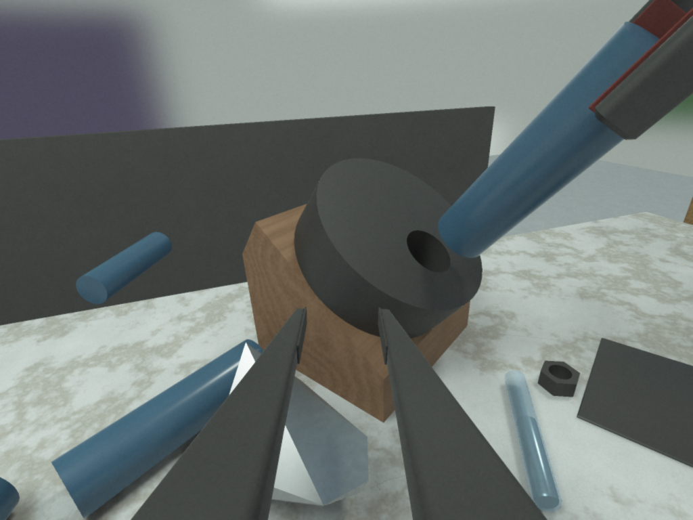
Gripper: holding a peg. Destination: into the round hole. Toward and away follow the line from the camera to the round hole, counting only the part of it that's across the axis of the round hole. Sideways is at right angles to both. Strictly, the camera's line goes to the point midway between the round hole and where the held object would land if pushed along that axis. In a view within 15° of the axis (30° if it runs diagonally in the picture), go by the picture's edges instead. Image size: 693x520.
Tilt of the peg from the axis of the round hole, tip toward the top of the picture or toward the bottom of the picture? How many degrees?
0 degrees
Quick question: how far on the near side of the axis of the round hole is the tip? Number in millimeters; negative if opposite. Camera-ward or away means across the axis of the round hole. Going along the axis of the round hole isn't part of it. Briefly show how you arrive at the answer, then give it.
Tip at (461, 234), round hole at (428, 250)
Gap along the axis ≈ 20.1 mm
Pushed straight in, it lands at (438, 256)
Its miss has a component of 2.6 px to the far side
Scale that way ≈ 1.0 px/mm
Offset = 2.6 / 1.0 = 2.6 mm
Answer: -2.6
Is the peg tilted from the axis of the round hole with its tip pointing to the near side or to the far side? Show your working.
Tip at (461, 234)
50 mm back along its center line: (530, 170)
If it were straight, that would be at (534, 165)
The difference has a component of 5.0 px to the near side
At about 0.75 px/mm, that's 5.0 / 0.75 = 6.7 mm
Its tail end leans asin(6.7 / 50) = 8° that way, so its tip points to the far side
Answer: Far side
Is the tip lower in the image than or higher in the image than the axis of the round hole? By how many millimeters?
6.2 mm lower
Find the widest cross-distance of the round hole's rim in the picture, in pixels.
53
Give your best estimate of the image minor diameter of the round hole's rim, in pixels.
30
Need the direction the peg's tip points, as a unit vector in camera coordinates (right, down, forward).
[-0.36, 0.50, 0.79]
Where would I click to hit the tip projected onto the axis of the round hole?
(451, 228)
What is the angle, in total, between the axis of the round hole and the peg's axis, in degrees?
8
